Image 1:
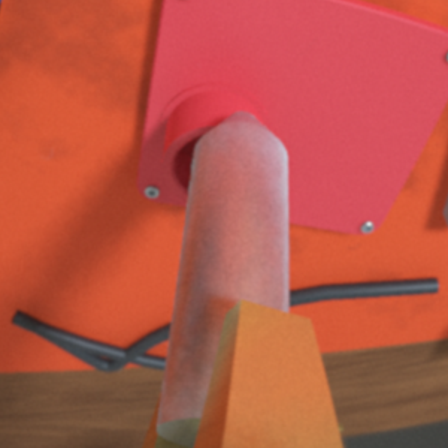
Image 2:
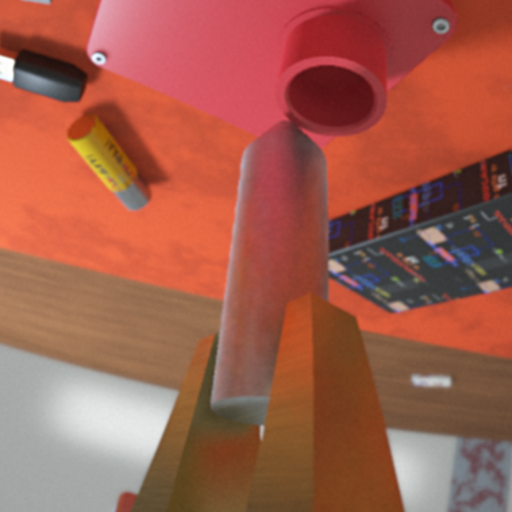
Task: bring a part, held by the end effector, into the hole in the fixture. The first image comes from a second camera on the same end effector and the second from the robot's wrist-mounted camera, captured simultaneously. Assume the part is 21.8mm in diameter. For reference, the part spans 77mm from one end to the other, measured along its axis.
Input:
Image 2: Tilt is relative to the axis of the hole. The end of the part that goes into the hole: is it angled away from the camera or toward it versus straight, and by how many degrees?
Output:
Away from the camera, 7.1°
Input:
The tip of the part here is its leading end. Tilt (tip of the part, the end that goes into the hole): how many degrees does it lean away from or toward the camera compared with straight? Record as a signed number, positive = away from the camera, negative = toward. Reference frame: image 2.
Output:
7.1°
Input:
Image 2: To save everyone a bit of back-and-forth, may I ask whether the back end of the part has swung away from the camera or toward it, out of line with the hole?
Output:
Toward
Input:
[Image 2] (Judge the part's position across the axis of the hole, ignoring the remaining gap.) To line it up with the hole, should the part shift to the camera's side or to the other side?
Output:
the camera's side
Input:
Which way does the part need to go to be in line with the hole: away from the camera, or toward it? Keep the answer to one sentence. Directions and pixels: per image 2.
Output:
It needs to go toward the camera.
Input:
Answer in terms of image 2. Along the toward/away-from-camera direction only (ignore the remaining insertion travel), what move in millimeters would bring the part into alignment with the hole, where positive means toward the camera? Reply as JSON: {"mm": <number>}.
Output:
{"mm": 13.6}
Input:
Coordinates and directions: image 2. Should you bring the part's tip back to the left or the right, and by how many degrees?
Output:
The right, 5.9°
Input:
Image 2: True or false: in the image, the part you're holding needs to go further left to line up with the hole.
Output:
False
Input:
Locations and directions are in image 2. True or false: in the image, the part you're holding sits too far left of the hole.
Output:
True
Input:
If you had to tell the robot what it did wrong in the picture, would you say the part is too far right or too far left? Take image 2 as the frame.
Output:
I'd say it's too far left.
